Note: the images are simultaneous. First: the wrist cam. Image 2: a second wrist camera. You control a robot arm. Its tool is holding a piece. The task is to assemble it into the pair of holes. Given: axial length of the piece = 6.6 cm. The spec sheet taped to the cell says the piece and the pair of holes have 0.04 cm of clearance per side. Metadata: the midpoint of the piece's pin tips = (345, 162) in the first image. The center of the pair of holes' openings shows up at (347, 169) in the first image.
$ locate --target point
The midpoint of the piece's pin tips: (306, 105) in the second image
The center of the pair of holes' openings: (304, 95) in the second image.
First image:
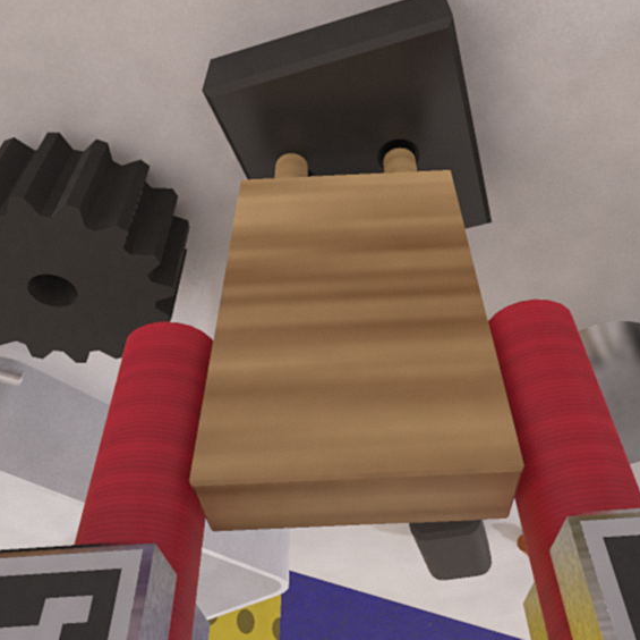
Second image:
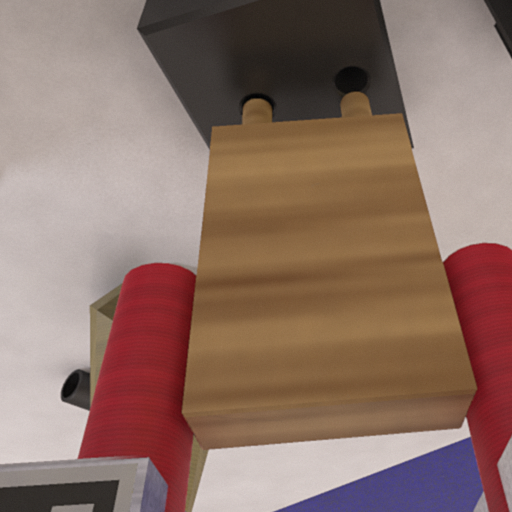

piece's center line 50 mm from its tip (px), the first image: (353, 381)
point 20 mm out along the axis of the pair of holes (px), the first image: (351, 239)
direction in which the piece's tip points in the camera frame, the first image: [-0.03, -0.67, 0.74]
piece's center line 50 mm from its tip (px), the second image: (322, 311)
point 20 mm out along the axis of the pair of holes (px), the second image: (307, 160)
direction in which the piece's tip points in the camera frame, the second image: [-0.07, -0.72, 0.69]
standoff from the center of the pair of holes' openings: 0.5 mm
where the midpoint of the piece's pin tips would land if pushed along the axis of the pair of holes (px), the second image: (305, 103)
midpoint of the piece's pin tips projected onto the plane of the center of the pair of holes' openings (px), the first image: (345, 160)

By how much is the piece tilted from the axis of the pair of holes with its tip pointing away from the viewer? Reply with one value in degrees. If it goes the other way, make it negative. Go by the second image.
0

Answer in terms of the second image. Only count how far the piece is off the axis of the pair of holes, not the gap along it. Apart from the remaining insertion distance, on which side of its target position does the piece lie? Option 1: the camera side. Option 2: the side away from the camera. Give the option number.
2

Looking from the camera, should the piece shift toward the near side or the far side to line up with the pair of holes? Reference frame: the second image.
Near side

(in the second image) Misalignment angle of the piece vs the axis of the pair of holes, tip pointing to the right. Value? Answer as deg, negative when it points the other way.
-1

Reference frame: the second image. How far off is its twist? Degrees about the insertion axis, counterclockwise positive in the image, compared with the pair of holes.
-14
